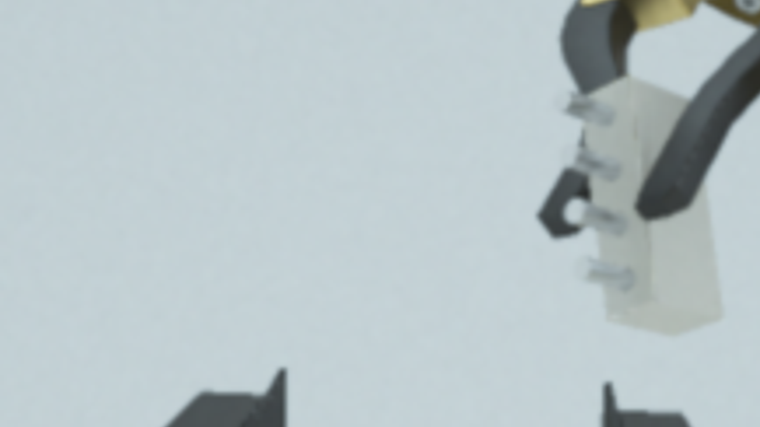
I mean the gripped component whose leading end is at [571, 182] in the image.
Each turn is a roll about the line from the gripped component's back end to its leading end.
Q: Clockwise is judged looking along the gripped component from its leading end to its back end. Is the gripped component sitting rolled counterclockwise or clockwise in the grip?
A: counterclockwise
